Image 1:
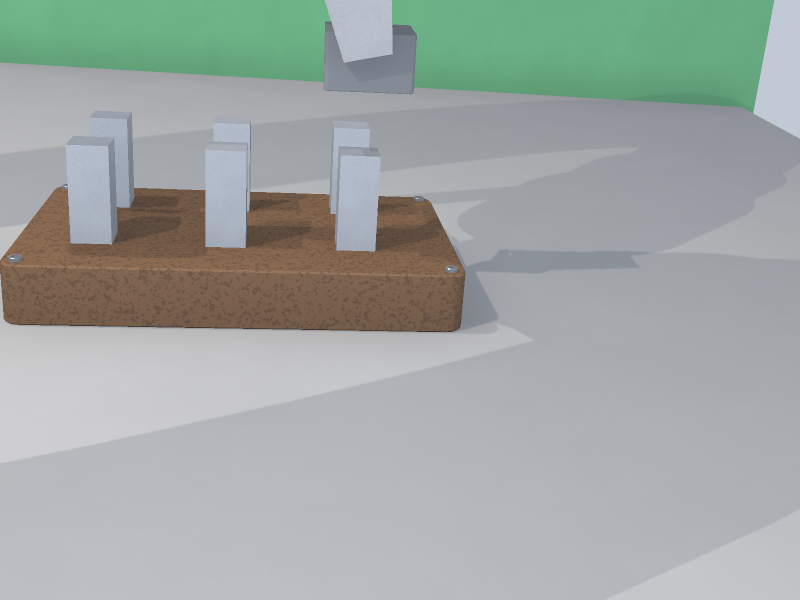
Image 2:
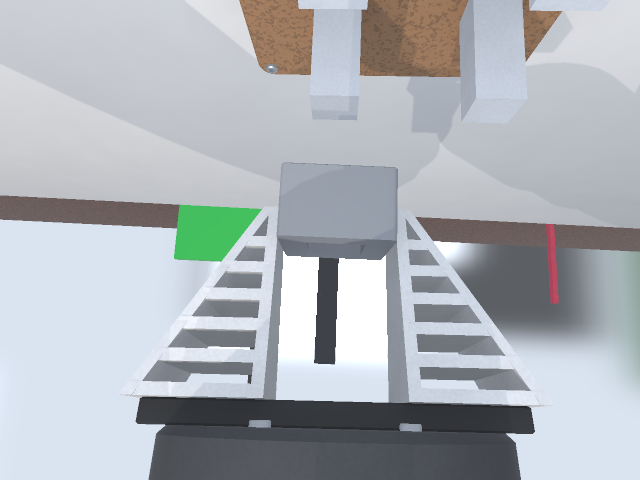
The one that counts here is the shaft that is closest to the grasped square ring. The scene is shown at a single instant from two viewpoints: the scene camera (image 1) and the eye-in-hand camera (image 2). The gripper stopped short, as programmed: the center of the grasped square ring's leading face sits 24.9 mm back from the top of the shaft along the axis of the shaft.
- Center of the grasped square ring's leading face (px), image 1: [367, 85]
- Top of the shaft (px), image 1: [359, 151]
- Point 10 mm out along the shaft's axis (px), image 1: [360, 125]
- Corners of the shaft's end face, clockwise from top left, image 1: [338, 146], [377, 147], [380, 156], [340, 155]
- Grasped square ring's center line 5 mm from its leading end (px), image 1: [367, 71]
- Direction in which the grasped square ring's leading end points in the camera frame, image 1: [-0.05, 0.93, 0.36]
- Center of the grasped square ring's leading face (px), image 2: [337, 184]
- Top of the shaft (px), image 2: [334, 108]
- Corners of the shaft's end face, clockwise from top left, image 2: [309, 95], [359, 96], [356, 120], [312, 119]
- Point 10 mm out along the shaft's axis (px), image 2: [333, 137]
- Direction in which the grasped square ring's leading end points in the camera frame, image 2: [0.05, -0.98, 0.19]
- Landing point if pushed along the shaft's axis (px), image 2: [340, 111]
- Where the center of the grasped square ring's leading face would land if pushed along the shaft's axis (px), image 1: [363, 150]

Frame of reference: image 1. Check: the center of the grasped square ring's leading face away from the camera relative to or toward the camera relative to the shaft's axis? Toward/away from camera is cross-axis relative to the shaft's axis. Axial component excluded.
Away

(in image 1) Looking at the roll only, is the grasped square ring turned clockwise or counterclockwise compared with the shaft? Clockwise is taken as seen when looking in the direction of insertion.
Clockwise

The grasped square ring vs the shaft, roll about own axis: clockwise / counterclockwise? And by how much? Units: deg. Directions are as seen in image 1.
Clockwise, 2°

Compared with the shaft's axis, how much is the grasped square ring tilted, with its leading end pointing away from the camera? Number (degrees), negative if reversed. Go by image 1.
0
